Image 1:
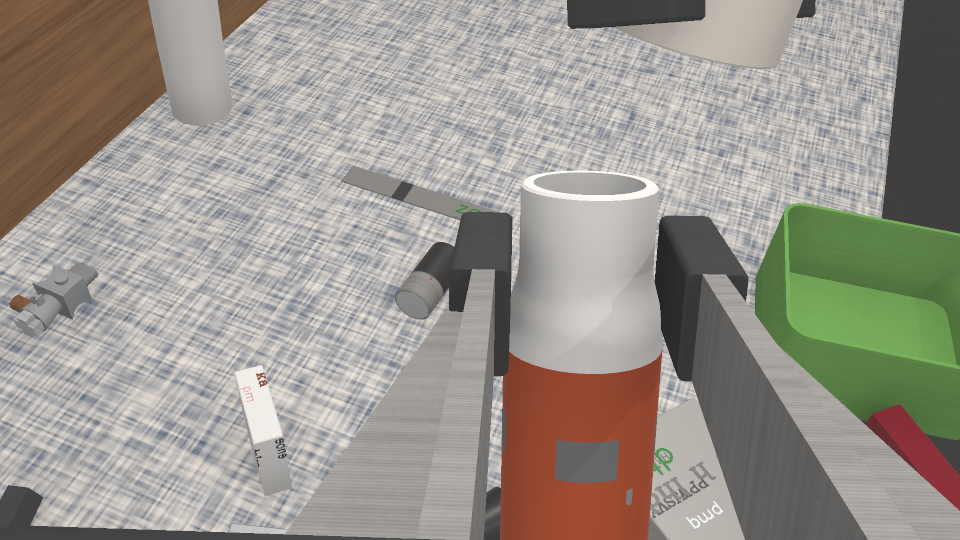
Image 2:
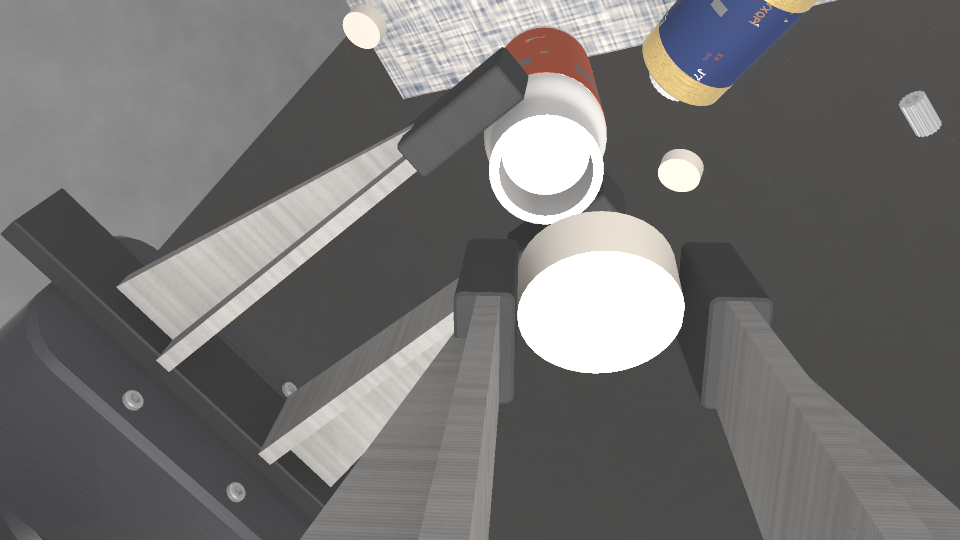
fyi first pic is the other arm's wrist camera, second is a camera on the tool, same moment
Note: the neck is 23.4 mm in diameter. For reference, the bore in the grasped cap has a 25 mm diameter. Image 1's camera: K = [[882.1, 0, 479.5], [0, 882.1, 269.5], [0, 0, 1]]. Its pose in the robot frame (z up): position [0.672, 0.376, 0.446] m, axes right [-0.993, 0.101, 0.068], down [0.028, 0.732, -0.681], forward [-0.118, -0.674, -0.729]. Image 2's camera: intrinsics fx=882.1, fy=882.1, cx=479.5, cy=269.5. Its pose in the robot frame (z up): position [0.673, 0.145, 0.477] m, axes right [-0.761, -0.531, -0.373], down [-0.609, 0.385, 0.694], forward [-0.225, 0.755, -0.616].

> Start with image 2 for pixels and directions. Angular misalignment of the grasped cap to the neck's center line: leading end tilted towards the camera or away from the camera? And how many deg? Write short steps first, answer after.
If it were straight, the grasped cap would be seen about 25° from end-on
It's seen about 40° from end-on
Its tail end leans 40 - 25 = 15° away from the camera, so its leading end points towards the camera
So: towards, 15°
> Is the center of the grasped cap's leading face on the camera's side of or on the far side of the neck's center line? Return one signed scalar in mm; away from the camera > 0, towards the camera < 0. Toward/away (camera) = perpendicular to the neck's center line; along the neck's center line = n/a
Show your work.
Image 2: leading end at (596, 273), neck at (546, 171)
Image 1: leading end at (689, 39), neck at (589, 183)
Let g be the gap along the axis, d the offset away from image 2's camera, and s the offset to the right in image 2
s ≈ 7.8 mm
In image 2 it looks 19.0 mm out along the axis: 0.31 g + 0.95 d - 0.07 s = 19.0
In image 1 it looks 23.6 mm out along the axis: 0.98 g - 0.09 d + 0.18 s = 23.6
Solving: g = 23.8 mm, d = 12.8 mm
So: 12.8
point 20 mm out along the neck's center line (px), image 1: (595, 63)
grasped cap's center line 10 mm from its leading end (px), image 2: (599, 310)
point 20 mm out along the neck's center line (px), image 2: (546, 205)
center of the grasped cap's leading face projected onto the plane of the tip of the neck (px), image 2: (589, 226)
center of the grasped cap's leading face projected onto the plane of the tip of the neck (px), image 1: (678, 185)
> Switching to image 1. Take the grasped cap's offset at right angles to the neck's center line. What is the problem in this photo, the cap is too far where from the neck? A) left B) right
B
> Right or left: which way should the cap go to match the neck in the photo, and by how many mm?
Left, 14.9 mm
